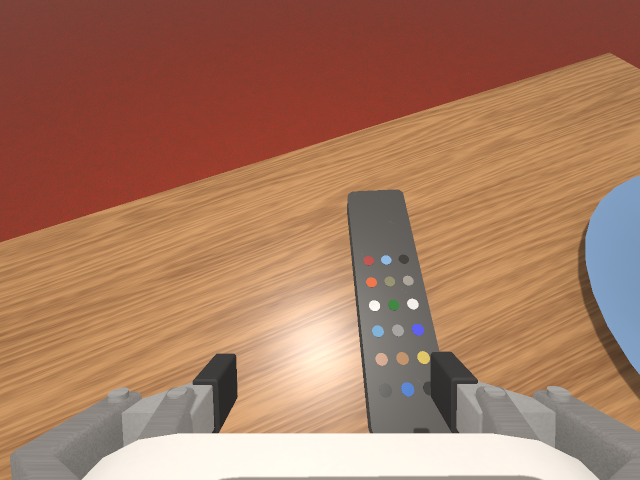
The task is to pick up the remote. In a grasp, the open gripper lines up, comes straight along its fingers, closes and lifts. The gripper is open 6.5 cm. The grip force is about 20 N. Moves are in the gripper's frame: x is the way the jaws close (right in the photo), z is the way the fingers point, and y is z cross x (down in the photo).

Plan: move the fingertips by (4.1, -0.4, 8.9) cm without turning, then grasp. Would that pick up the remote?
No

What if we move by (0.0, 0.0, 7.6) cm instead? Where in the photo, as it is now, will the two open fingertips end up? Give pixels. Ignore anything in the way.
(276, 311) and (387, 310)

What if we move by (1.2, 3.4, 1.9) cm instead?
(283, 432) and (444, 432)
